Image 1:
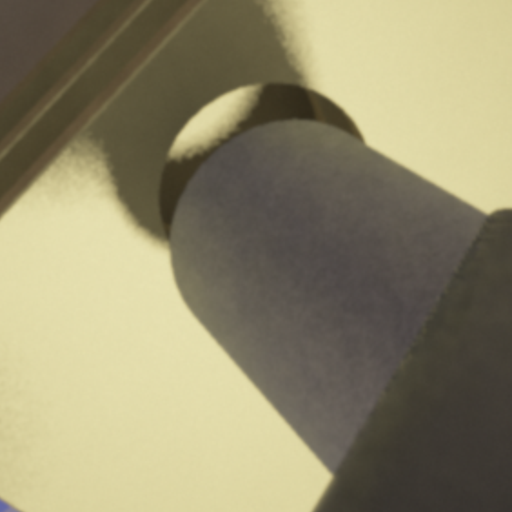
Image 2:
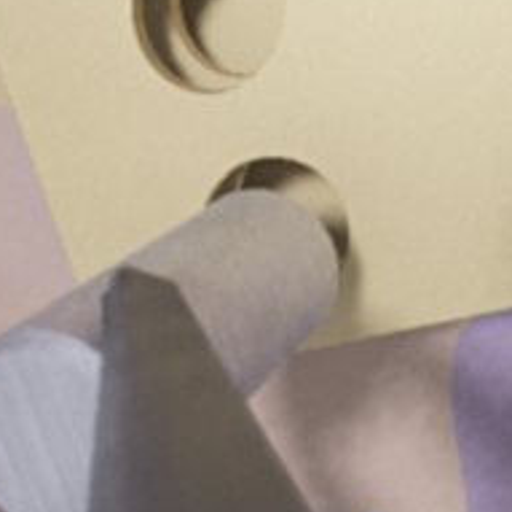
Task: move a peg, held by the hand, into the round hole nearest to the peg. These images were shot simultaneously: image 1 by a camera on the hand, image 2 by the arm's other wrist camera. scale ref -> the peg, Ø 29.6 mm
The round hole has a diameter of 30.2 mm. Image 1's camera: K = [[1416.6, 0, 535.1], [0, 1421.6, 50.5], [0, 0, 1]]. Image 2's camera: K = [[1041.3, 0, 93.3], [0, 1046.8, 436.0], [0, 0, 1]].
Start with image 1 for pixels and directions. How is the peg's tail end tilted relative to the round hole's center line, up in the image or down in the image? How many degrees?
1 degree up
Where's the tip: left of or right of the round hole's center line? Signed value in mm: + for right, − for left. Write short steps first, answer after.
Tip at x=281, y=231, round hole at x=269, y=189
Gap along the axis ≈ 17.5 mm
Pushed straight in, it lands at x=246, y=192
Its miss has a component of 23.5 px left
Scale that way ≈ 7.2 px/mm
Offset = 23.5 / 7.2 = 3.3 mm
Answer: -3.3
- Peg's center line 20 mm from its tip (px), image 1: x=340, y=279
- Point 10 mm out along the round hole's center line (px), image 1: x=289, y=210
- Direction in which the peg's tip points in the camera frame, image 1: [-0.49, -0.17, 0.86]
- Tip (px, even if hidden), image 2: x=262, y=267
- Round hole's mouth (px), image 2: x=273, y=233
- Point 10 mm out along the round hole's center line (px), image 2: x=259, y=247
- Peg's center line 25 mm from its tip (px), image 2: x=210, y=310
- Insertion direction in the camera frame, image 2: [0.42, -0.43, 0.80]
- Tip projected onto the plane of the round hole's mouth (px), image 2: x=287, y=241
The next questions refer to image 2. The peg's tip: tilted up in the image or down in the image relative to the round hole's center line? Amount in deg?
0 degrees
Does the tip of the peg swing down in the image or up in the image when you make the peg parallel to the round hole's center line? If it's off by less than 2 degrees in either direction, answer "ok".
ok
